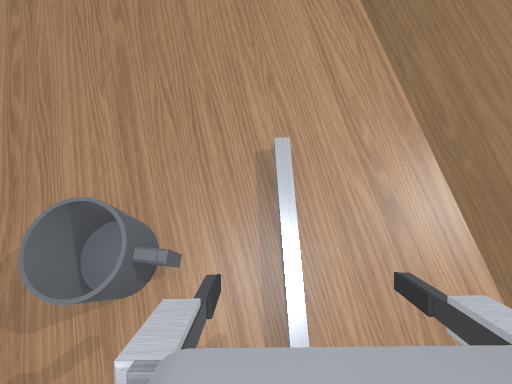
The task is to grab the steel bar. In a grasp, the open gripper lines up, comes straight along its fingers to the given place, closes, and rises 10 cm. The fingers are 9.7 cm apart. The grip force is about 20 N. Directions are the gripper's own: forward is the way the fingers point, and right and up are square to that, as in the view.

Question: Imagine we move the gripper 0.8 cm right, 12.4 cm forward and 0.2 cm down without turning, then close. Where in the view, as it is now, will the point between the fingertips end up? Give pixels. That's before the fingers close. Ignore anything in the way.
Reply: [294, 239]

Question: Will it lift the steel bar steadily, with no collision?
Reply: Yes.

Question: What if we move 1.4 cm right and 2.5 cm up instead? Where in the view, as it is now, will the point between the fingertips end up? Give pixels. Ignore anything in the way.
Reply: [331, 237]

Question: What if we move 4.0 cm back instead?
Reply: [323, 314]
